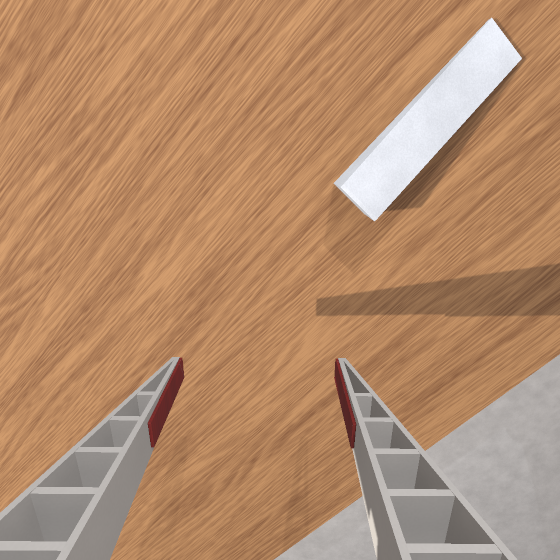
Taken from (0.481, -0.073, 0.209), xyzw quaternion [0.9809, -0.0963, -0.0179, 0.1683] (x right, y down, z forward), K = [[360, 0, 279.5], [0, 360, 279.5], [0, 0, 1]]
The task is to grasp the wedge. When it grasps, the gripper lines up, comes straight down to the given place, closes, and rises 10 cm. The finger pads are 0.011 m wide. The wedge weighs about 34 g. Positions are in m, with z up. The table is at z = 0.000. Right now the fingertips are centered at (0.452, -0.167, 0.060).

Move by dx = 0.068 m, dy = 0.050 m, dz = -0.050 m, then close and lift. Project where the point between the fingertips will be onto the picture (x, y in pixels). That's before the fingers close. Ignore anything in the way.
(363, 219)

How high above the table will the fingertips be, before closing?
0.009 m

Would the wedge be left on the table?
Yes
